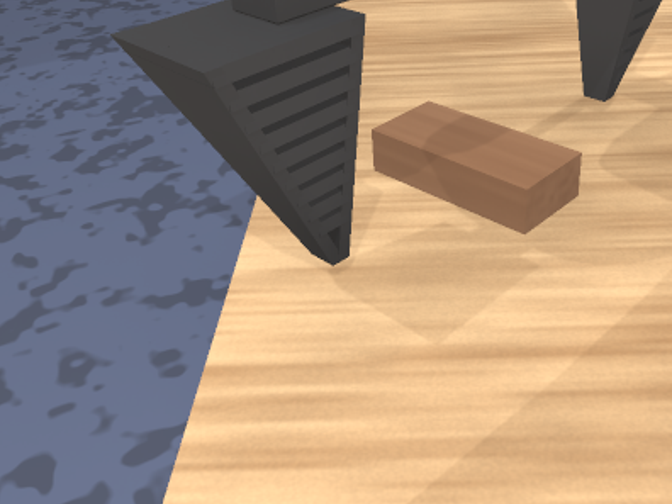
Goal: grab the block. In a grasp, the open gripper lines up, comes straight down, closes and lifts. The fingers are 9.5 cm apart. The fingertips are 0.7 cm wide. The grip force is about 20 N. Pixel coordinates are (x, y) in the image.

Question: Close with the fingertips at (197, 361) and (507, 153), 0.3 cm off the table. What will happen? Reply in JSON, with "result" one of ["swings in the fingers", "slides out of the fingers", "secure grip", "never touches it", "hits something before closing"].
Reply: {"result": "secure grip"}
